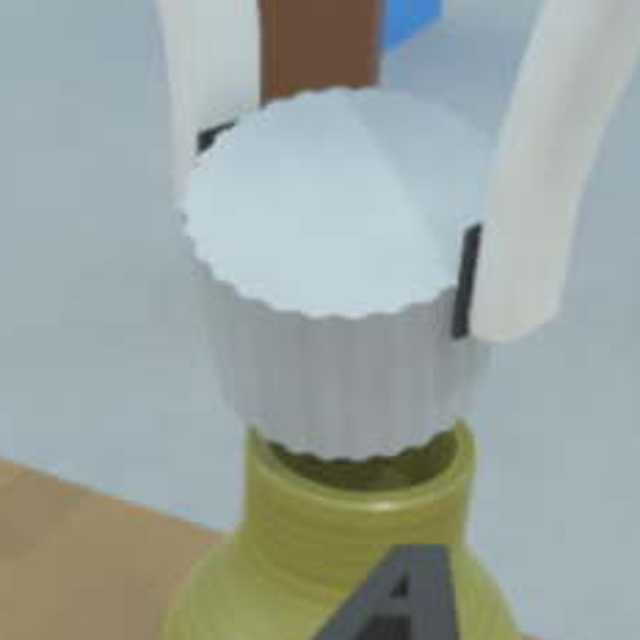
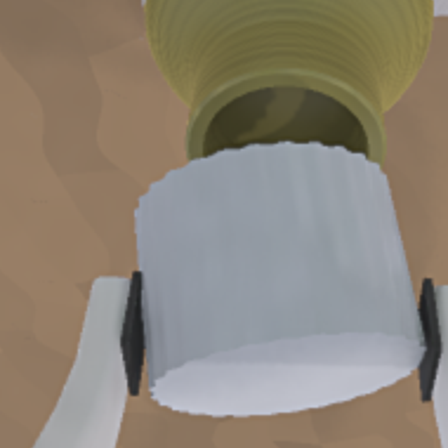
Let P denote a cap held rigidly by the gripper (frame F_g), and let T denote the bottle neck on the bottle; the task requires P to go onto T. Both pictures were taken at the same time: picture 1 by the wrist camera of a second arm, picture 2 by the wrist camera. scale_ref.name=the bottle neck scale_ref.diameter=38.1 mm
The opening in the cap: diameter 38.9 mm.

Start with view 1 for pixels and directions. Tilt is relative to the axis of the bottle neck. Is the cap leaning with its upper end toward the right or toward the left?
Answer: Its upper end is leaning toward the left.

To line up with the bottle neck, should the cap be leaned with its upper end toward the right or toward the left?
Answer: Its upper end should be leaned toward the right.

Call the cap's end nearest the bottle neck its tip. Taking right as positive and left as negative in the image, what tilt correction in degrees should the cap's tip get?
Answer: -4.0°

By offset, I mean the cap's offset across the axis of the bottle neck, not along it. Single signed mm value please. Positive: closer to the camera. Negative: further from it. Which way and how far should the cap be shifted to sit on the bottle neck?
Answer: 3

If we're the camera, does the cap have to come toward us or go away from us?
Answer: toward us

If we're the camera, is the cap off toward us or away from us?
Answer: away from us

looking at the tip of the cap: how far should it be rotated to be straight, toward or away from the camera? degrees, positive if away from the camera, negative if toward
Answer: -21.5°

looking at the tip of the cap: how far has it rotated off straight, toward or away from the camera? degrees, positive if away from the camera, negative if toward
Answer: +21.5°

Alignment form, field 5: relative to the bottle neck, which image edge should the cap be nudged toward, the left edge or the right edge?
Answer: Right edge

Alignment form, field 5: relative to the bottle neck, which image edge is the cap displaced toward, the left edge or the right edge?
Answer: Left edge

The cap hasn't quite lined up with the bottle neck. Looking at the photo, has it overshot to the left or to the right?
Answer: It has overshot to the left.
